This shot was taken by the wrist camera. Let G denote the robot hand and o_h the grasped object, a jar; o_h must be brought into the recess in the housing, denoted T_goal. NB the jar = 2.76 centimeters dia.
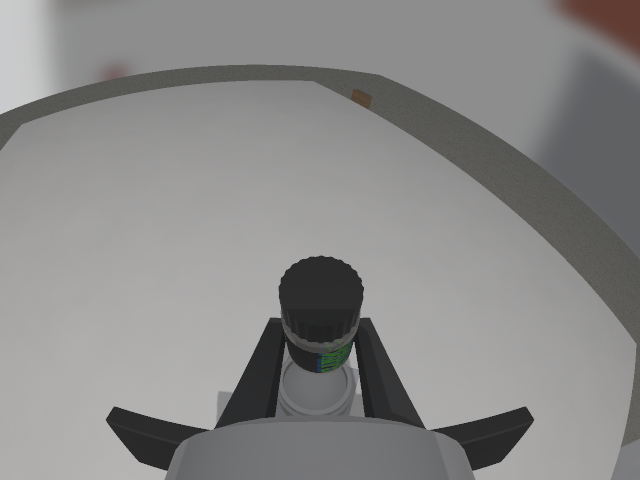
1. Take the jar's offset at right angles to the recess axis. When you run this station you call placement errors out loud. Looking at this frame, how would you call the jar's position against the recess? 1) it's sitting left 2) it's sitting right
2

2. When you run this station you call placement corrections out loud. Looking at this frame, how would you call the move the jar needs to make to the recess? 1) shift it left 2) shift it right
1

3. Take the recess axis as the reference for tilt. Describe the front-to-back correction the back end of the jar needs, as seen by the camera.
Leaning away from the camera

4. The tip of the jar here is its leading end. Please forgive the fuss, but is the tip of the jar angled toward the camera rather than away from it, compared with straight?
No
